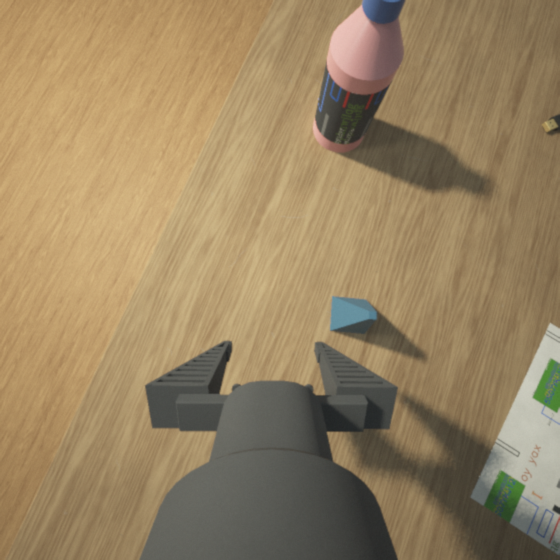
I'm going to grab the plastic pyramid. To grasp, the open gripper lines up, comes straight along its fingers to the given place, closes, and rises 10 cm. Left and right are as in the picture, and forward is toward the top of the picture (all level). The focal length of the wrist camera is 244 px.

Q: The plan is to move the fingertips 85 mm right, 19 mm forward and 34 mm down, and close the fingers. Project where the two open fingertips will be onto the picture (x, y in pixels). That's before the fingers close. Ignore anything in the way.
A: (333, 318) and (400, 319)

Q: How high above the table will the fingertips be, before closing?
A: 56 mm

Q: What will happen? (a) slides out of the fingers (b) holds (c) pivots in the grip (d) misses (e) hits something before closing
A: b

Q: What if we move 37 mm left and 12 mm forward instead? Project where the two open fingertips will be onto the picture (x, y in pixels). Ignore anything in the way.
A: (183, 328) and (265, 329)

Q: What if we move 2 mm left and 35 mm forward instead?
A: (231, 298) and (311, 299)

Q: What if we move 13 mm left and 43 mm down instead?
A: (225, 339) and (292, 340)

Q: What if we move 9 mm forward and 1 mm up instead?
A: (232, 332) and (314, 333)
